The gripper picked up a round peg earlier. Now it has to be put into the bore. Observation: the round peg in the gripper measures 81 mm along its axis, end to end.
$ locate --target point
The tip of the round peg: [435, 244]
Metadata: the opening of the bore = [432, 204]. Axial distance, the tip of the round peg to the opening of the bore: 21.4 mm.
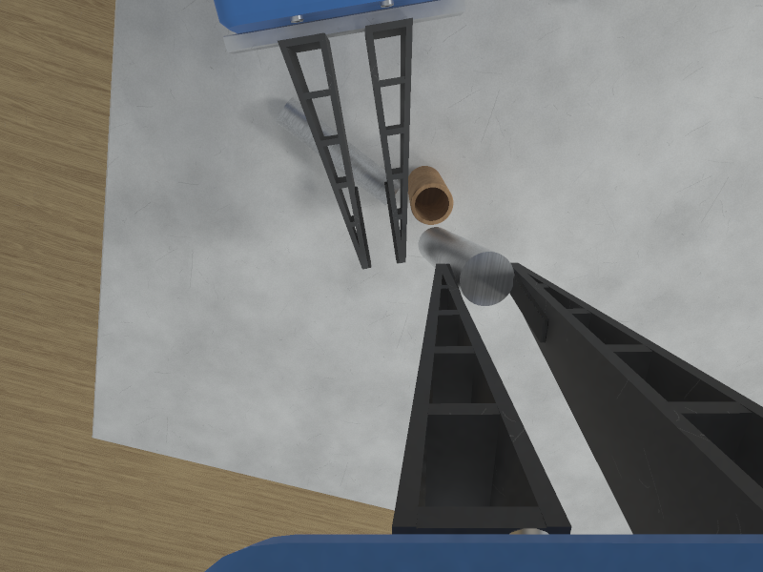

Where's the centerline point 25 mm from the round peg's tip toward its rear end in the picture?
[446, 252]
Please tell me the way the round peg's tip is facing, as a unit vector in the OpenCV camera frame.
[-0.08, -0.22, 0.97]
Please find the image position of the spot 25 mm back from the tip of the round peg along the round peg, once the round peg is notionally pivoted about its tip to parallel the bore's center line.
[441, 263]
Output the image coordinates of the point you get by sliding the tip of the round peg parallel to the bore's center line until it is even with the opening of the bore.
[431, 231]
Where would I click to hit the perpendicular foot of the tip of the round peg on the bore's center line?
[435, 215]
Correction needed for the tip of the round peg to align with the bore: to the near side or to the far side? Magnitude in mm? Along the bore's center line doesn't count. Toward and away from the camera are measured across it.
14.2 mm to the near side
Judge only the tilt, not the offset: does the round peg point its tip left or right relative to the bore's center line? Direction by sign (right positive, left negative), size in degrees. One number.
-9
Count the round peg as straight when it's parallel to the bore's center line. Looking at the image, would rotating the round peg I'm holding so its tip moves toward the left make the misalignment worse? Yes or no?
Yes
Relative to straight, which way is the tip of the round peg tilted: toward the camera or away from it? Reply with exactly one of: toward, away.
away
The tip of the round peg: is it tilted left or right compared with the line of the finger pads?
Left
